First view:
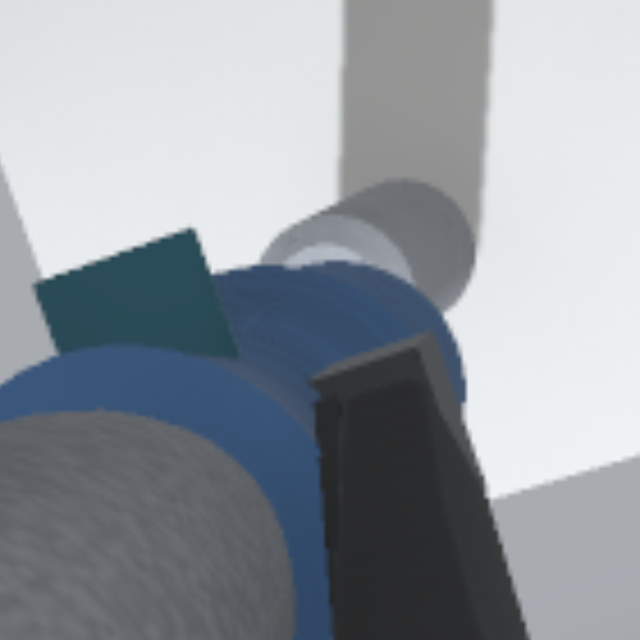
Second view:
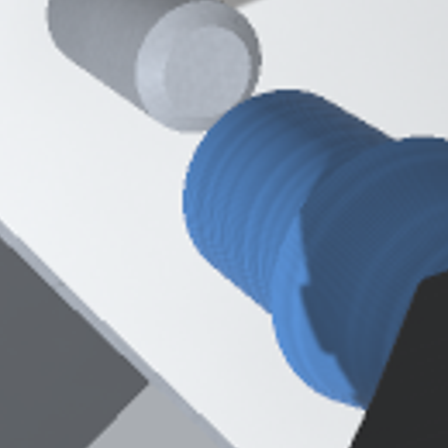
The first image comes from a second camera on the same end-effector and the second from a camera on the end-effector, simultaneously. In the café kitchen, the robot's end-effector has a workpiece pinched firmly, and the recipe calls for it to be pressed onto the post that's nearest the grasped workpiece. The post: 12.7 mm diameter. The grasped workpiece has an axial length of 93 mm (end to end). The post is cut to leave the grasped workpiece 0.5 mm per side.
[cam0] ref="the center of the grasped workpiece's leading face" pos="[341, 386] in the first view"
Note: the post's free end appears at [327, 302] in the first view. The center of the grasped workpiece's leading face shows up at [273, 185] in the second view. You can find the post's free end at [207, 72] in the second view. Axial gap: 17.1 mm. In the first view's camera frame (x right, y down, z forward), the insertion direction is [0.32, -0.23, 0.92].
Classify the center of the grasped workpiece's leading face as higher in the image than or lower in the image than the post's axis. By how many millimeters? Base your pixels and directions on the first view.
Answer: 2.8 mm lower

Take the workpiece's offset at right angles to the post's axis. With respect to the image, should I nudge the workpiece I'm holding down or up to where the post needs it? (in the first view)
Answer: up

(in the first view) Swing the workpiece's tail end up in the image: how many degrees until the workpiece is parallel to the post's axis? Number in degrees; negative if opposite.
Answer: -1

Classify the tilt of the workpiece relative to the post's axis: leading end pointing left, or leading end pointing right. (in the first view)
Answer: Left

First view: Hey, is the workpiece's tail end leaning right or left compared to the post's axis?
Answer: Right
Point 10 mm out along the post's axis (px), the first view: [295, 323]
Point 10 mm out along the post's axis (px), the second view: [251, 99]
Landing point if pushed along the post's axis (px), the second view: [196, 132]
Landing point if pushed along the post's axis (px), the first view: [392, 343]

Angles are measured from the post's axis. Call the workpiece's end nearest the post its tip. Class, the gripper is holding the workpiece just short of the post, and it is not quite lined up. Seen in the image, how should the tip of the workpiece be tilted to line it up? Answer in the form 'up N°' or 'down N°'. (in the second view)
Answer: down 2°
